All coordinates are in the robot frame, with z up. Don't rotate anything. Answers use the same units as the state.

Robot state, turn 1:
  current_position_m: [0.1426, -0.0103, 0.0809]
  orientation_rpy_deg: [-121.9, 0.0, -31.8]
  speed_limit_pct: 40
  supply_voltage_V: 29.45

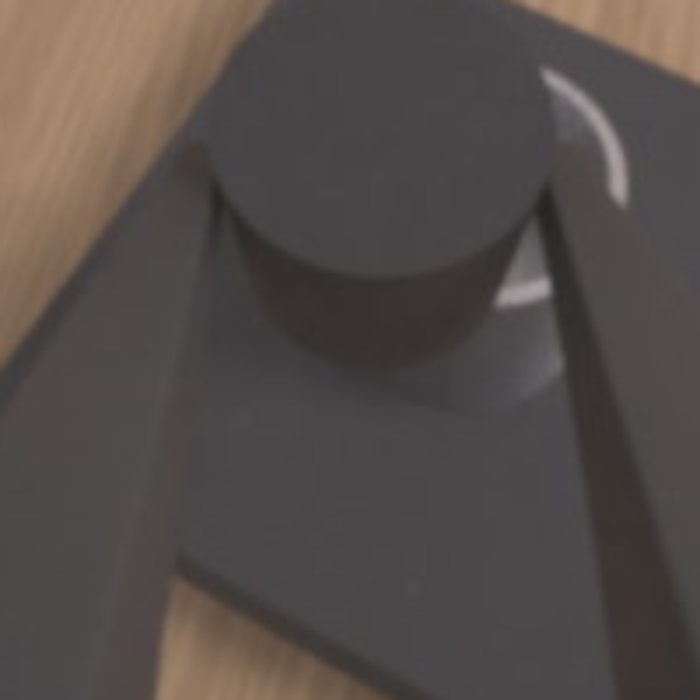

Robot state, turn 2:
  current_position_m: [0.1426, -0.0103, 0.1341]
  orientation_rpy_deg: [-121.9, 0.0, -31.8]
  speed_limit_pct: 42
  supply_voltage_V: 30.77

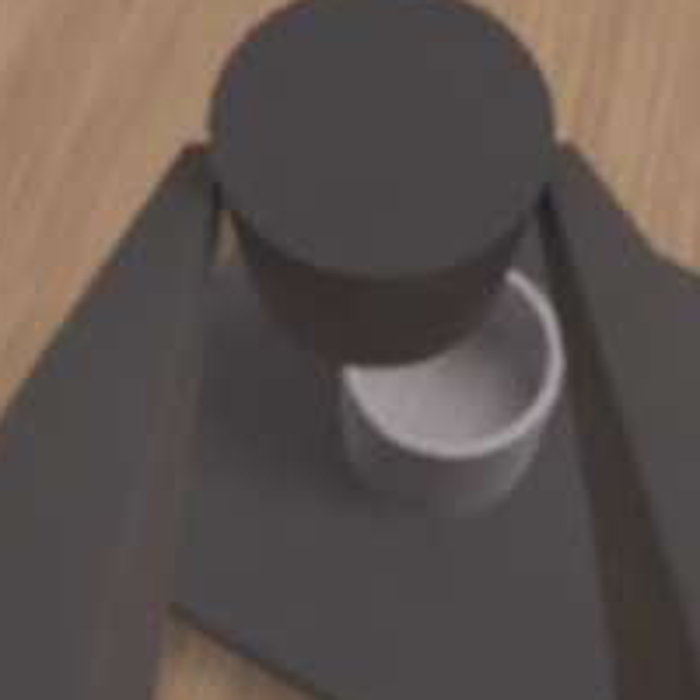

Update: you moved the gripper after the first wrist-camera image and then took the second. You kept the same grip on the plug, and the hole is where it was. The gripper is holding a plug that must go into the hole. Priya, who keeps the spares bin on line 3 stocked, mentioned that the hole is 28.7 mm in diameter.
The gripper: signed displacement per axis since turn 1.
[0.0000, 0.0000, 0.0532]
